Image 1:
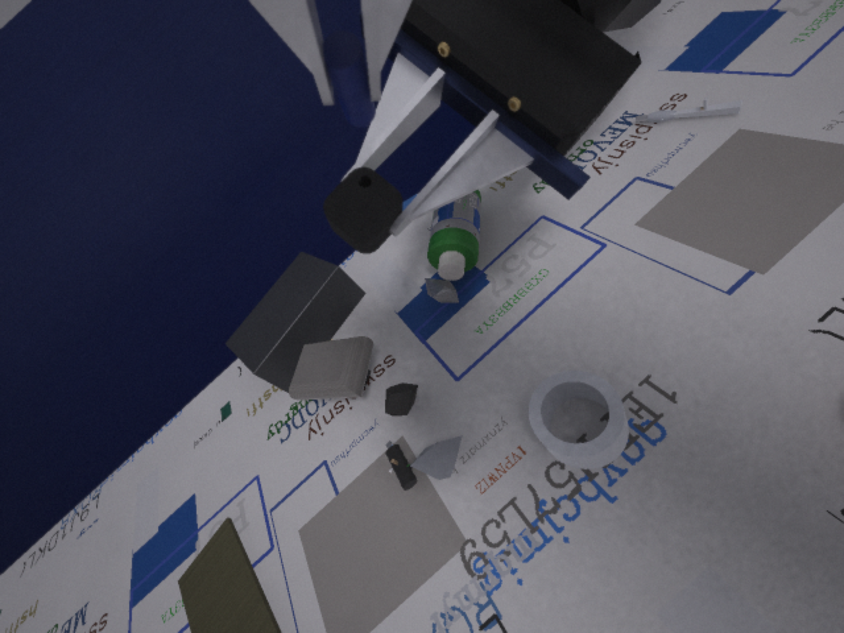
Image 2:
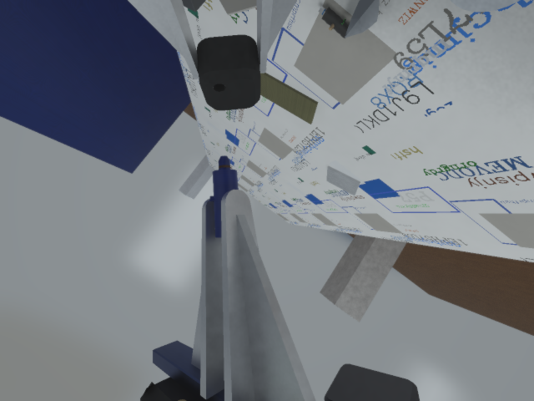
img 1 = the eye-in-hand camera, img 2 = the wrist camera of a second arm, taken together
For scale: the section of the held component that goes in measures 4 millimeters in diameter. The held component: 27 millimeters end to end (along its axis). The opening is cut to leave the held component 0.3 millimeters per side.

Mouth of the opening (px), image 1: (365, 181)
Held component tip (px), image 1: (363, 123)
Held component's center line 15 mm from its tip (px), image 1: (352, 87)
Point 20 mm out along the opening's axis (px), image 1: (359, 149)
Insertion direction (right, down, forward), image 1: [-0.02, 0.14, 0.99]
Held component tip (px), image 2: (223, 156)
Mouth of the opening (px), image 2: (219, 87)
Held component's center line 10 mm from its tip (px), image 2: (225, 185)
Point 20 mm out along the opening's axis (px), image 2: (223, 138)
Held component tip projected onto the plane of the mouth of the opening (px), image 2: (217, 81)
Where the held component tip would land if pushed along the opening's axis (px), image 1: (371, 174)
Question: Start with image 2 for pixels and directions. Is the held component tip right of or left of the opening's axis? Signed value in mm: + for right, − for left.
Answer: -1
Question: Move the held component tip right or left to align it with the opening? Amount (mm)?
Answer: 1 mm right
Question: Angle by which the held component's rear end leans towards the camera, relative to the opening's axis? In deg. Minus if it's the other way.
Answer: -6
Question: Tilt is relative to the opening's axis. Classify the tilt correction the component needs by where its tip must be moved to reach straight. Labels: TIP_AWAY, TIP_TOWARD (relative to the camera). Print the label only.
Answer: TIP_AWAY
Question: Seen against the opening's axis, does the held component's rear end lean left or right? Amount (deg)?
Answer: 1° left
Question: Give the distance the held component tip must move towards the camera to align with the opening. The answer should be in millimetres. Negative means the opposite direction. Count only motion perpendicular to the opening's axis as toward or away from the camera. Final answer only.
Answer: -4
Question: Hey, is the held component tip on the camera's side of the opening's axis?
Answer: Yes
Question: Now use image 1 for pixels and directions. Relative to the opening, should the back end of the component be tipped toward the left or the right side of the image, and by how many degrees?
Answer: Toward the right side, 6 degrees
